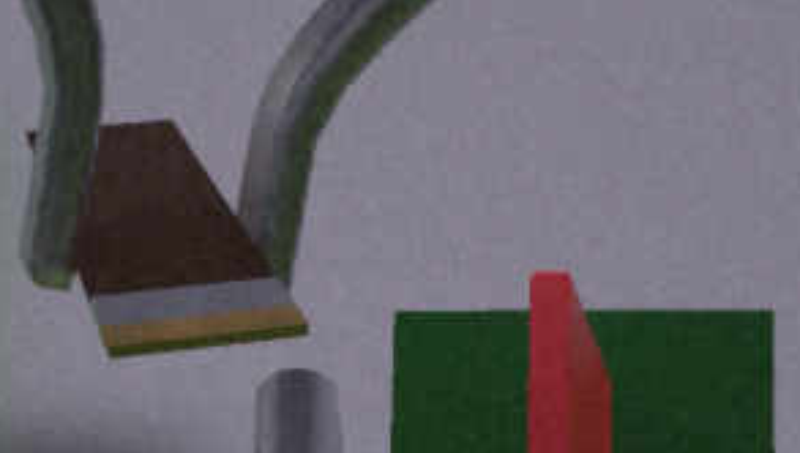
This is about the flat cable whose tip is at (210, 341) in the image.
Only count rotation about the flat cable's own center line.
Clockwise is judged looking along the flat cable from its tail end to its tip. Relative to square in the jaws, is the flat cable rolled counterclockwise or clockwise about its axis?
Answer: clockwise
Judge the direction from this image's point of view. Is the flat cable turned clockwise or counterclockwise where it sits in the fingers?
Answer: counterclockwise
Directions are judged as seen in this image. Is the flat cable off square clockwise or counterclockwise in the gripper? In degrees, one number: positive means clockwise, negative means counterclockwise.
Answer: -15
